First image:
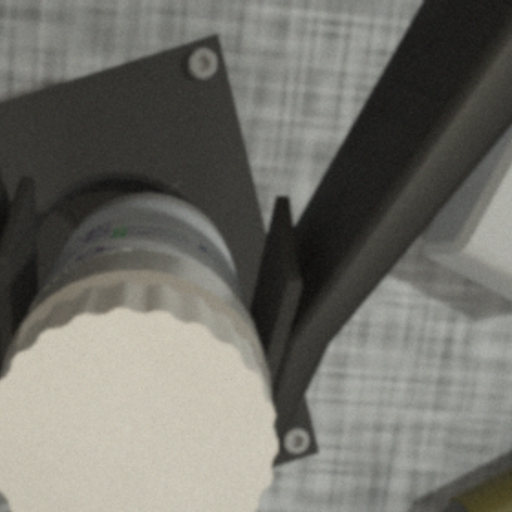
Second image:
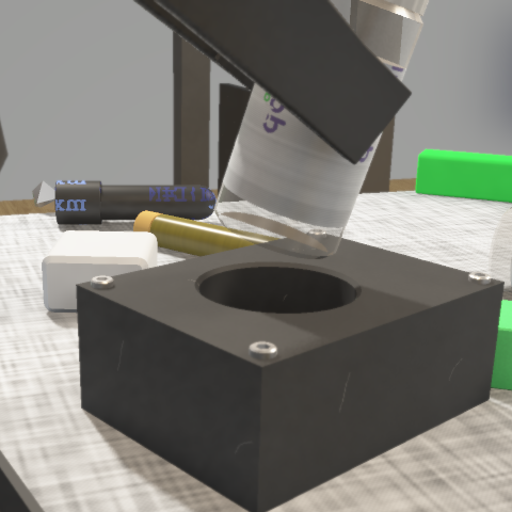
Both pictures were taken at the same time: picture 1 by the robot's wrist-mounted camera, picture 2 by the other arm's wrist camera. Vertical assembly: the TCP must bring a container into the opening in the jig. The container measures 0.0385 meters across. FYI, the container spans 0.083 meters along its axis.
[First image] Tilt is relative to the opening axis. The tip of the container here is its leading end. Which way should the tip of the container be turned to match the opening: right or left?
Left
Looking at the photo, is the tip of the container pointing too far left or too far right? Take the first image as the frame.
It's pointing too far right.
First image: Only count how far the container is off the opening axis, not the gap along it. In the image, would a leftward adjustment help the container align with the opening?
Yes
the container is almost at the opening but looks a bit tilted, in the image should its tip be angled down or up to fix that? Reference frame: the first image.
its tip should be angled down.
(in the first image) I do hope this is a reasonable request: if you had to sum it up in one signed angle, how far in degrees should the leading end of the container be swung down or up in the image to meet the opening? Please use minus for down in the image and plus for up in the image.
-14.5°
